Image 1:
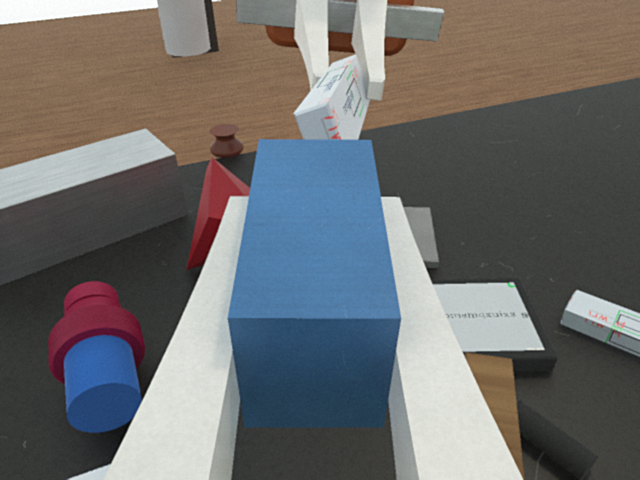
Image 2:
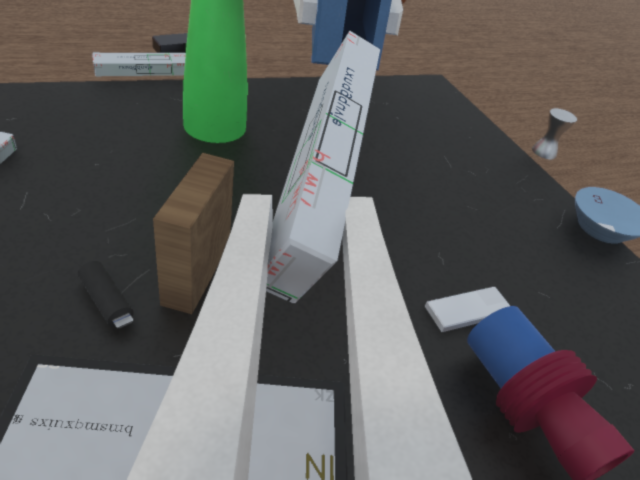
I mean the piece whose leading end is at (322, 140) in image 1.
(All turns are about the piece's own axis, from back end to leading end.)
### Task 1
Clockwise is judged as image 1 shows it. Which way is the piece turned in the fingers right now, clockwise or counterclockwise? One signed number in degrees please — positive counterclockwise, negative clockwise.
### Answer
25.9
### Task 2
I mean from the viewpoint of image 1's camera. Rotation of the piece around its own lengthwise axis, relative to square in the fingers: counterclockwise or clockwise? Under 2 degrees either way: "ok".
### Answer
Counterclockwise
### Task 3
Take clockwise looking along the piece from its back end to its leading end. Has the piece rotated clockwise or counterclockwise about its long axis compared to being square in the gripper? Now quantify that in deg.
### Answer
Clockwise, 25.9 degrees
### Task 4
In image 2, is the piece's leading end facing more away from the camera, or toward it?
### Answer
Away
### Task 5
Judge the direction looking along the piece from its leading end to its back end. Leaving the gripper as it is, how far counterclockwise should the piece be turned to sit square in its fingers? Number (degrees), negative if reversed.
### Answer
-25.9
